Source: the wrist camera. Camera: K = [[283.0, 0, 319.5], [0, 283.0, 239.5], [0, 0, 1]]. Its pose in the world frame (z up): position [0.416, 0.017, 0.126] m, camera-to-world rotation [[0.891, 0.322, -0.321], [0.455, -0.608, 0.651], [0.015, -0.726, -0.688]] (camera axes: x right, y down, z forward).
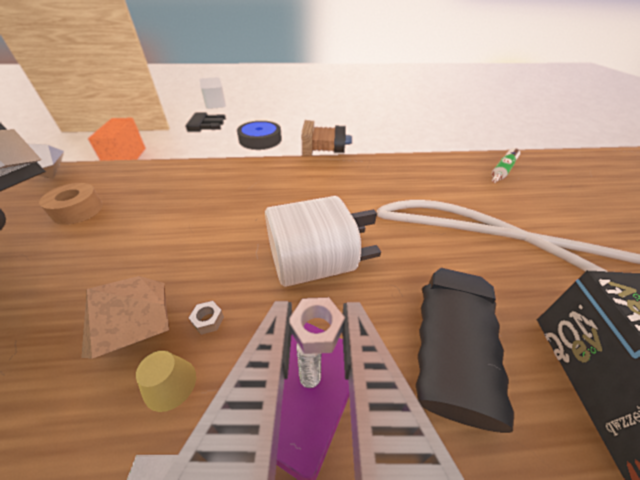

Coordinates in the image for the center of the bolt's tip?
(309, 345)
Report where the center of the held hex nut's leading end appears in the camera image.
(317, 331)
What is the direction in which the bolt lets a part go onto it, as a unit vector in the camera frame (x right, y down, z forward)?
[-0.01, 0.73, 0.69]
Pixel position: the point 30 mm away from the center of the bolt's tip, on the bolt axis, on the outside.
(307, 286)
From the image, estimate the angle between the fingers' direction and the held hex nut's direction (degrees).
87
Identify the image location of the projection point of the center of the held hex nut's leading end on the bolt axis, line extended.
(308, 325)
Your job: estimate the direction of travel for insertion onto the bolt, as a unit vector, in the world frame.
[0.00, 0.00, -1.00]
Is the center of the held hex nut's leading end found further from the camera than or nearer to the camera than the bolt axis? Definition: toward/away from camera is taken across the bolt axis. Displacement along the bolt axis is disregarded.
nearer
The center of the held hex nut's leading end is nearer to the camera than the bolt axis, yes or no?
yes
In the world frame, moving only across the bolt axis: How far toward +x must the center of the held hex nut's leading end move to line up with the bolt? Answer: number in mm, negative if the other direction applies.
-2.9
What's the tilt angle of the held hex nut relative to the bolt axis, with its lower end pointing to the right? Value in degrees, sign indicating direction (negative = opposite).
2
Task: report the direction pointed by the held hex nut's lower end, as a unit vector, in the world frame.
[0.02, 0.03, -1.00]
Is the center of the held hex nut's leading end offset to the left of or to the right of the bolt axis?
right
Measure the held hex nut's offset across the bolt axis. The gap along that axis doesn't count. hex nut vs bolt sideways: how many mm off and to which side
2.4 mm, right
